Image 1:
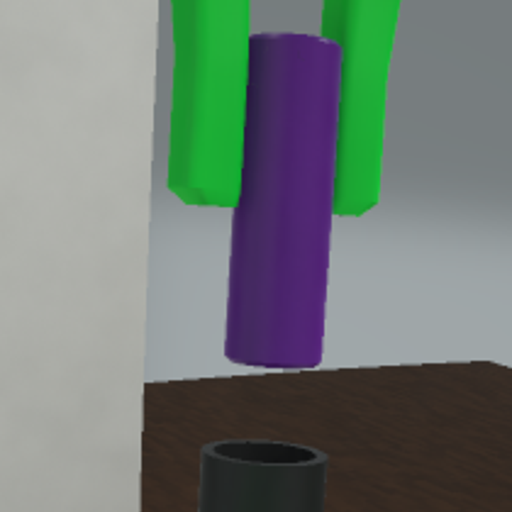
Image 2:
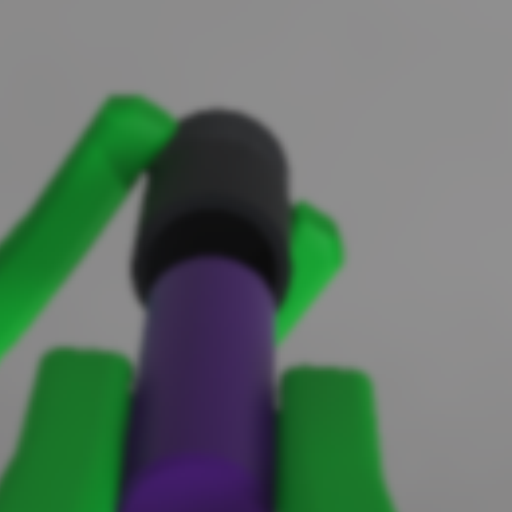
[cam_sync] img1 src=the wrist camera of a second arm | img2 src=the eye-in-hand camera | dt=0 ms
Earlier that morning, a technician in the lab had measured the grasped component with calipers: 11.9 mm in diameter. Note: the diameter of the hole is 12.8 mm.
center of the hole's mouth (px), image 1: (264, 452)
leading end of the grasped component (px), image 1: (272, 362)
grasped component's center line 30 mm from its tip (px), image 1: (288, 117)
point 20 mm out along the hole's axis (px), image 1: (275, 291)
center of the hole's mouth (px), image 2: (211, 270)
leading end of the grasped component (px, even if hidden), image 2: (210, 316)
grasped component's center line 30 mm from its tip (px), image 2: (199, 468)
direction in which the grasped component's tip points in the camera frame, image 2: [0.08, -0.41, 0.91]
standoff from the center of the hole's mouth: 11.2 mm
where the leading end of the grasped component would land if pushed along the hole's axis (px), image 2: (214, 270)
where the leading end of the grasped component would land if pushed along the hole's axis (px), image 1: (266, 452)
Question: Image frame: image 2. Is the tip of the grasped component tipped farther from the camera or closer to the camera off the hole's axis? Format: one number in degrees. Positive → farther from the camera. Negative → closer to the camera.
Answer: 0
